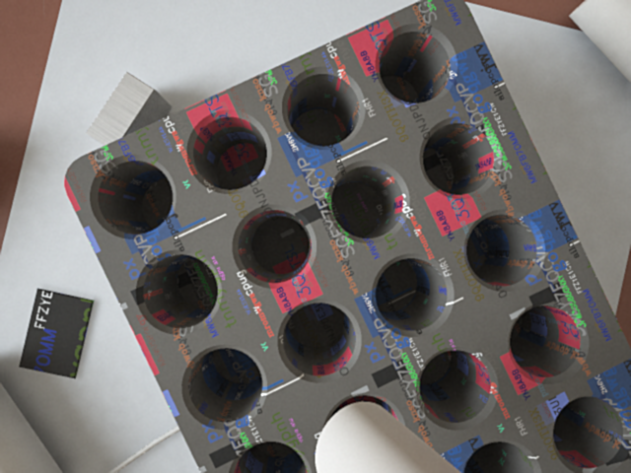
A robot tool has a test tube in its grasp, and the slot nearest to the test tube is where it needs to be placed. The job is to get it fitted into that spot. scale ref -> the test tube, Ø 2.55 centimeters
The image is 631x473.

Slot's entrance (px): [364, 434]
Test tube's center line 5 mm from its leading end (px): [365, 457]
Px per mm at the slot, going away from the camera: 2.8
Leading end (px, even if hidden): [356, 446]
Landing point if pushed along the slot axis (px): [345, 404]
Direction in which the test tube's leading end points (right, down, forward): [-0.33, 0.03, 0.94]

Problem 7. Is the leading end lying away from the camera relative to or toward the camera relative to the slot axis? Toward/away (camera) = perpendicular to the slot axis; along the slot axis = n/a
Toward
